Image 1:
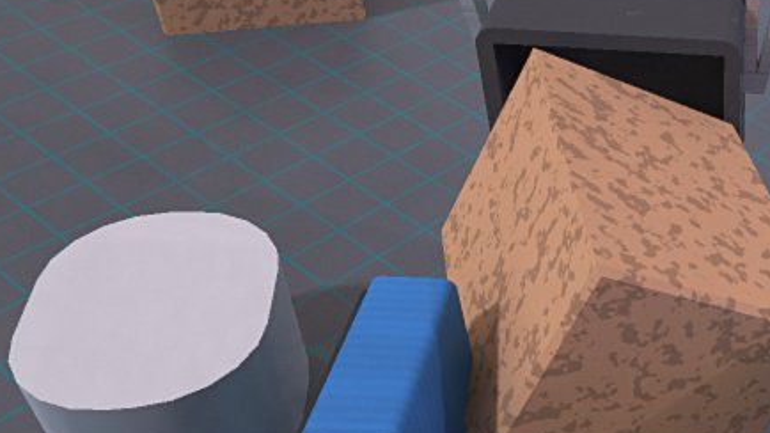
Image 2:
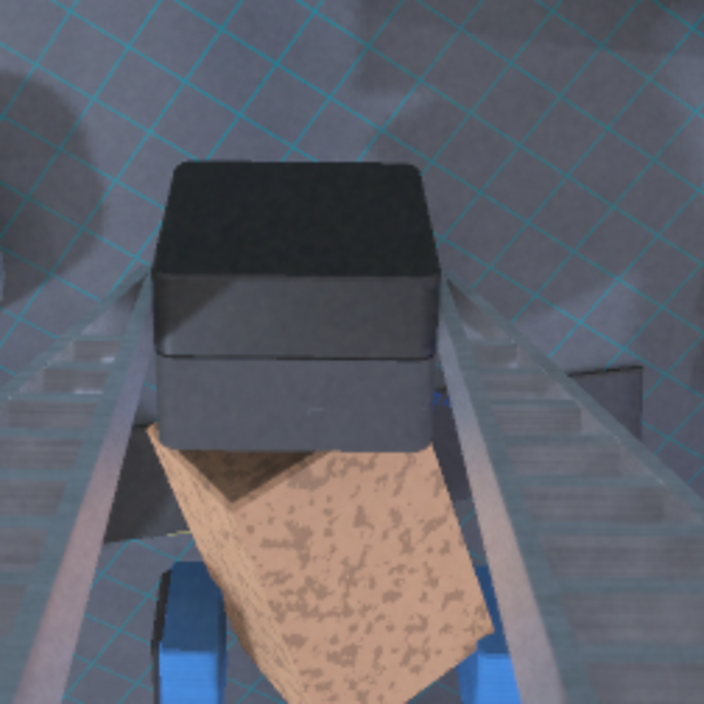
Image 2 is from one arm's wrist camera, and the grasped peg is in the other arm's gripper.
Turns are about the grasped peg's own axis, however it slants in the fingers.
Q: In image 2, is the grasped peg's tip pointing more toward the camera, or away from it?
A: toward
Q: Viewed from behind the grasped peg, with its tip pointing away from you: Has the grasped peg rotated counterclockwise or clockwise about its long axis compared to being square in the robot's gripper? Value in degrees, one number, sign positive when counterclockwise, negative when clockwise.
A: -29.9
